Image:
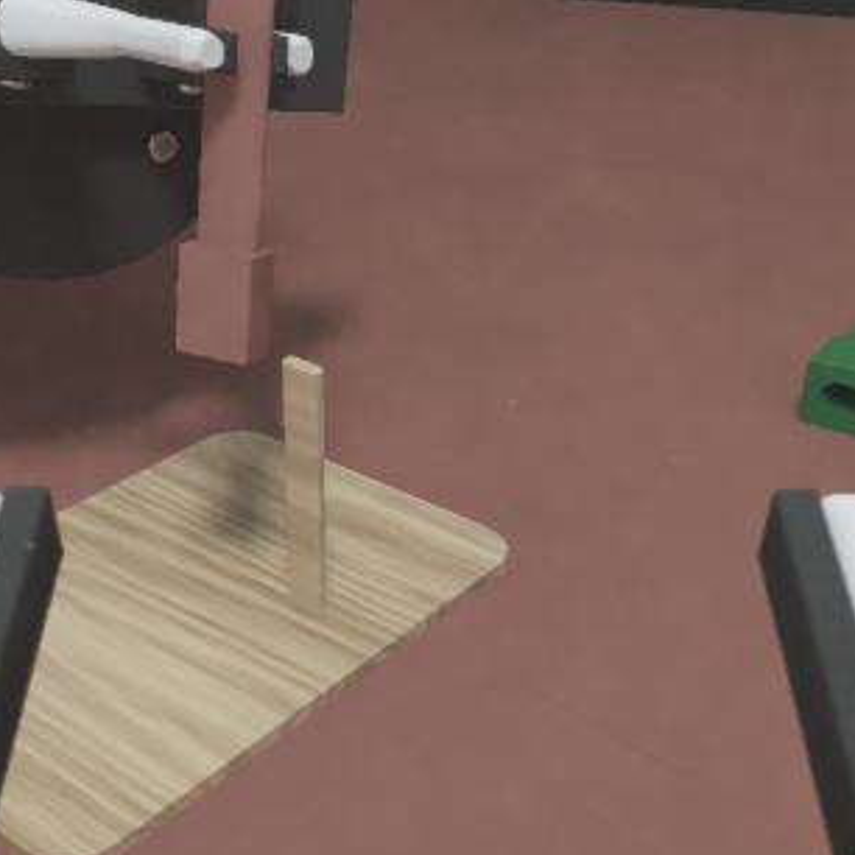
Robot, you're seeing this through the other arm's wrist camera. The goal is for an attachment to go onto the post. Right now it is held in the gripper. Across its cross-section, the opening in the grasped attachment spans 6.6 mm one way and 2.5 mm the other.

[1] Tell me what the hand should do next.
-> Tilt the attachment's rear end 6 degrees to the left and 9 degrees toward the viewer, pivoting on its leading end. Twist it 15 degrees clockwise, as seen from its rear end. Move the attachment 1.1 cm to the right. Then guide it straight on.
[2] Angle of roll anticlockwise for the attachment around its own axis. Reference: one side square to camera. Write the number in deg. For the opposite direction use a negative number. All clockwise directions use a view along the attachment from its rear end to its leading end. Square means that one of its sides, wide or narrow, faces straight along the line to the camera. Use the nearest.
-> -29
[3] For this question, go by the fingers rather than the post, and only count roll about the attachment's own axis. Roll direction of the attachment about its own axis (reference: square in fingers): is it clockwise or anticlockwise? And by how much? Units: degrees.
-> 28 degrees anticlockwise
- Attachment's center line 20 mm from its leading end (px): (230, 198)
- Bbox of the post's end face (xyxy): [287, 356, 318, 368]
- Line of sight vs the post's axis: 65 degrees
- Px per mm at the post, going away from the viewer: 3.3
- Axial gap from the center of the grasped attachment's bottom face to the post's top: 0.1 cm
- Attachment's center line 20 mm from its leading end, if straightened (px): (213, 204)
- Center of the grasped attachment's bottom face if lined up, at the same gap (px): (302, 352)
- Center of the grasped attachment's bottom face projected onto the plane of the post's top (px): (222, 364)
